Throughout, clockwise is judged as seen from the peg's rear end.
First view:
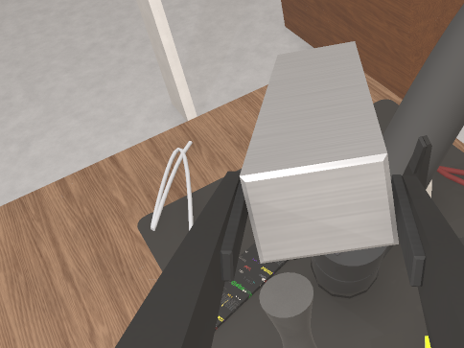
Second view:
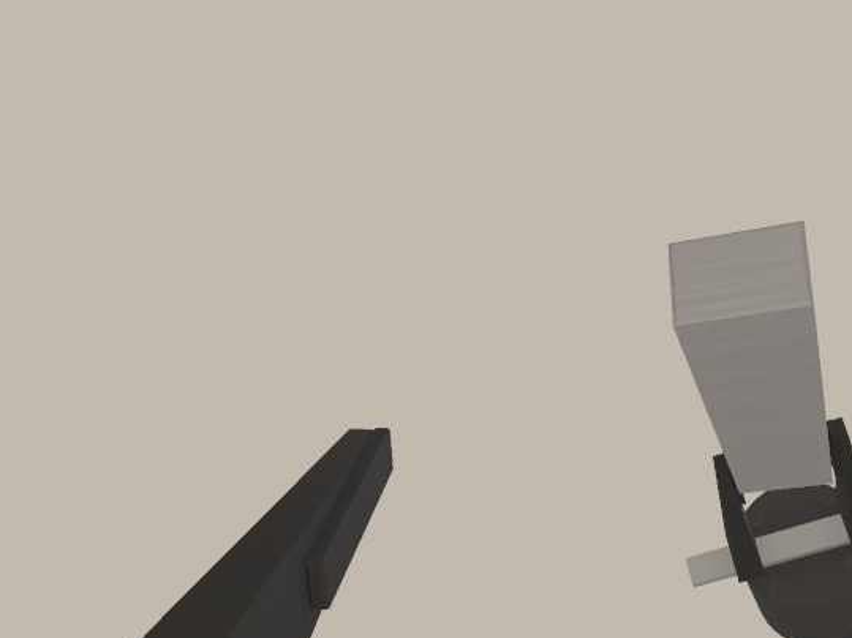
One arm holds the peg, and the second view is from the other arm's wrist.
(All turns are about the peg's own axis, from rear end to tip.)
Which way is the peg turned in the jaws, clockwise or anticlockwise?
Anticlockwise
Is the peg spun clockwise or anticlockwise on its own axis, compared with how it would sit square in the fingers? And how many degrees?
Anticlockwise, 11°
